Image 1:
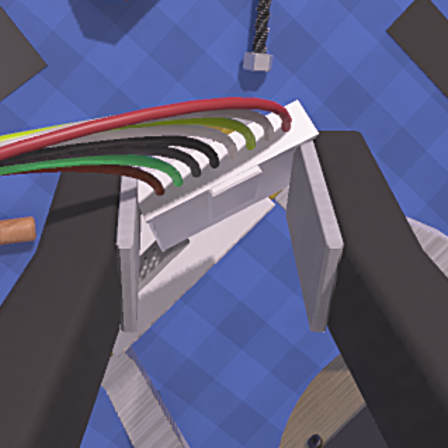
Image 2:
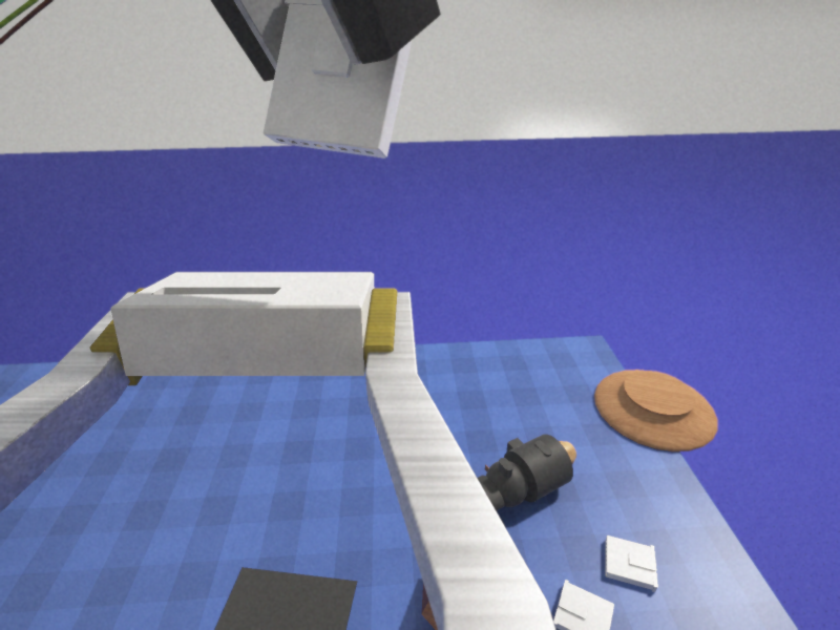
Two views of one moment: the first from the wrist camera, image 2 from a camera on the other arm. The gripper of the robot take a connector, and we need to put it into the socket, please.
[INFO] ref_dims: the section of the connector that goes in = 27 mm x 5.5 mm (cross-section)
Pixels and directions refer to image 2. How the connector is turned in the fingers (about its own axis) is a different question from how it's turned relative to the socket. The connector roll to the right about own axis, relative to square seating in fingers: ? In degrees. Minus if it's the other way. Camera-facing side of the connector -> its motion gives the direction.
+27
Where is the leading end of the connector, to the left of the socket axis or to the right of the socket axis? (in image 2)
Right
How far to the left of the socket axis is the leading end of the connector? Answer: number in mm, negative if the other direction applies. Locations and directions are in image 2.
-25.3
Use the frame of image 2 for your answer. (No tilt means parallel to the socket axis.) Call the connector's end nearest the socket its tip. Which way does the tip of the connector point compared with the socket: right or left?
Left
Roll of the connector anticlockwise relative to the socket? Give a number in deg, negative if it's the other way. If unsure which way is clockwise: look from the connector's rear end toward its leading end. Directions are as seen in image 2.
-17
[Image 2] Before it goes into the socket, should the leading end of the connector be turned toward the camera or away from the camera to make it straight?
away
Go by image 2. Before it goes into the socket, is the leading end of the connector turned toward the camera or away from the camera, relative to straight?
toward
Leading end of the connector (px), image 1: [219, 205]
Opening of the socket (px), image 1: [140, 273]
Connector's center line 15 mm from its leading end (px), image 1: [221, 185]
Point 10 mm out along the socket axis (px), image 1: [138, 284]
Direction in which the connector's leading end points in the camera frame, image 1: [0.06, 0.34, 0.94]
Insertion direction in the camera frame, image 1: [0.00, -0.02, 1.00]
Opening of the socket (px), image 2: [217, 290]
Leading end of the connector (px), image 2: [324, 146]
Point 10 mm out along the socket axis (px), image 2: [211, 246]
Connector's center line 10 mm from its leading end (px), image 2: [333, 99]
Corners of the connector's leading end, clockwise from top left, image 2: [261, 133], [378, 149], [387, 159], [275, 143]
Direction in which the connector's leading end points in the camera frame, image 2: [-0.21, 0.98, 0.03]
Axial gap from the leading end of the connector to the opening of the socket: 30.8 mm
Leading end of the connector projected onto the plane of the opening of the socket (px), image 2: [332, 286]
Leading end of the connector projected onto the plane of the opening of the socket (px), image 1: [209, 187]
